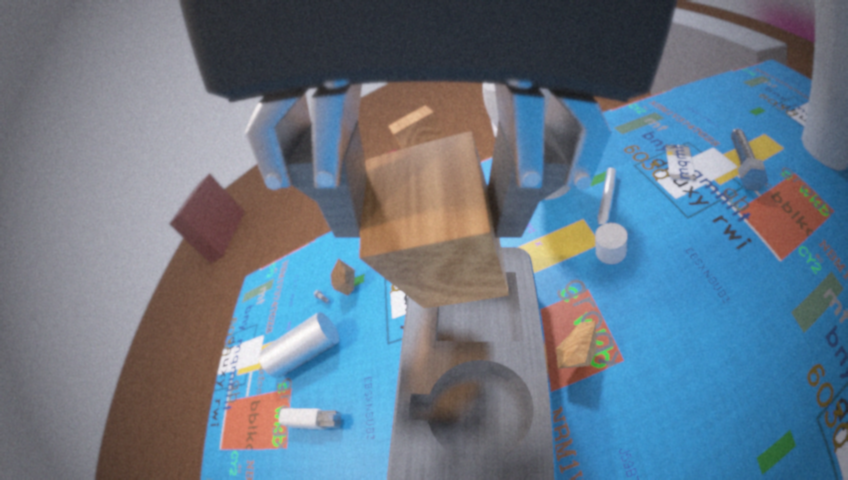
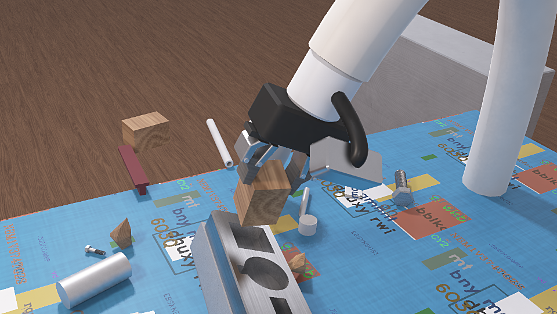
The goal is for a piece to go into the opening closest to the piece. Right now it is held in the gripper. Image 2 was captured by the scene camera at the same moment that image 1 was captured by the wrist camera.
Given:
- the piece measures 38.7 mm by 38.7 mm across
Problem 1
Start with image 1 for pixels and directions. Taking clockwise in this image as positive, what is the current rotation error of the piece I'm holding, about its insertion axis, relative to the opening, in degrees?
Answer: -3.6°
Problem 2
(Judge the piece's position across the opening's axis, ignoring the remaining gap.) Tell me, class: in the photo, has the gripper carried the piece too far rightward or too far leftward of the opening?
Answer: It has carried it too far leftward.
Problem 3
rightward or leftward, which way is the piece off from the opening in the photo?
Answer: leftward
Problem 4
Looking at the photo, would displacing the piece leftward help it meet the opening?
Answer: No
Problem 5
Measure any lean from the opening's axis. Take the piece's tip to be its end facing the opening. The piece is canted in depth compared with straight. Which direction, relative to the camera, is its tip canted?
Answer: Away from the camera
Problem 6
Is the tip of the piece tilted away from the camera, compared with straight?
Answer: Yes
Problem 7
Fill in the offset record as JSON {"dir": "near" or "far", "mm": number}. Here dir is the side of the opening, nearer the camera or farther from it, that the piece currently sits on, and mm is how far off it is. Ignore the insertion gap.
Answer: {"dir": "far", "mm": 1.1}
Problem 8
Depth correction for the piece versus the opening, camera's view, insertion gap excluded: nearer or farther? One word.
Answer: nearer
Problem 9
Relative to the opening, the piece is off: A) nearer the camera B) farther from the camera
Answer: B
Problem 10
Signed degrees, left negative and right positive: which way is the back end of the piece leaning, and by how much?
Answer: -12.6°
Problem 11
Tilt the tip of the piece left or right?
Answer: Left
